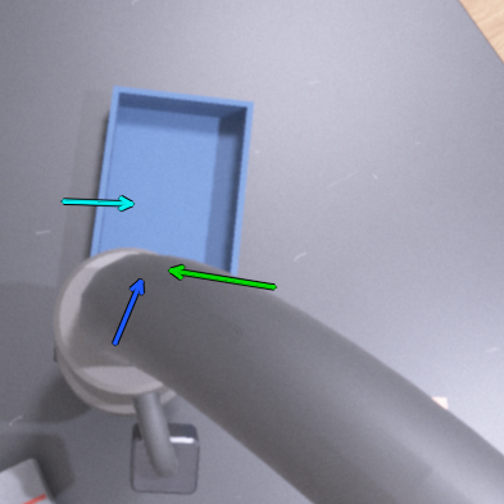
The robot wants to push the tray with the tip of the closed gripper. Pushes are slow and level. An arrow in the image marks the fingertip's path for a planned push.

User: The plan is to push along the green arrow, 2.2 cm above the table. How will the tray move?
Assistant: It slides, and turns clockwise by about 25° (seen from above).
